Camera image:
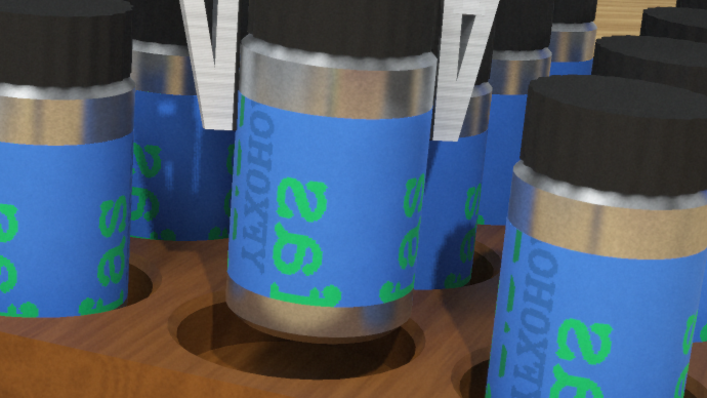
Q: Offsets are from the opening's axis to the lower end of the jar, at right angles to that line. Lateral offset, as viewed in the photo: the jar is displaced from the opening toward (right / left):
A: Right
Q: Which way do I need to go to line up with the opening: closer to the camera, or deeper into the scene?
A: Closer to the camera.
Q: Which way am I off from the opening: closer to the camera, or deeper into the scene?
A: Deeper into the scene.
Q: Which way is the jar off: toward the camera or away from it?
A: Away from the camera, 2.4 mm.
